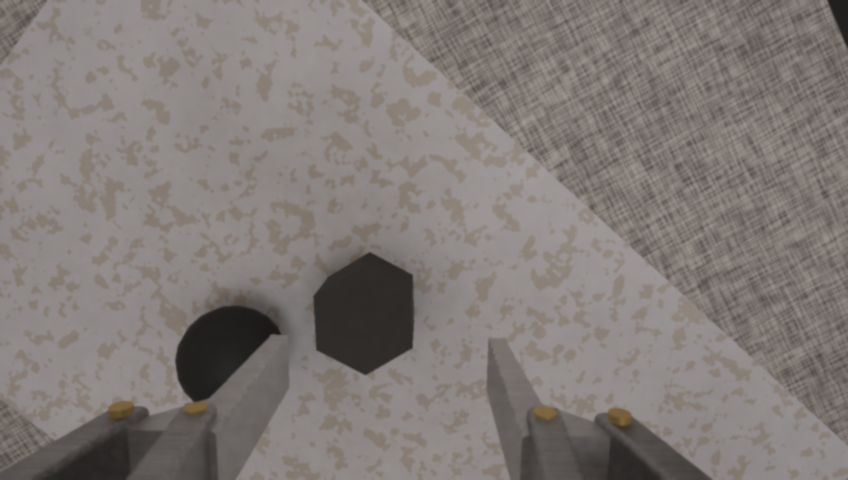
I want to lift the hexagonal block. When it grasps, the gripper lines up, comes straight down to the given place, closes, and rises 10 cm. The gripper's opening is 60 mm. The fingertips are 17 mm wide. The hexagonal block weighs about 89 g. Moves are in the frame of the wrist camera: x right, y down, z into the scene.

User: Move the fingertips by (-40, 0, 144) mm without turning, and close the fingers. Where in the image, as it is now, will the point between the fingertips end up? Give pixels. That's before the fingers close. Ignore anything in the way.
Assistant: (335, 304)

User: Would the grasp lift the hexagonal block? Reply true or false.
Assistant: false
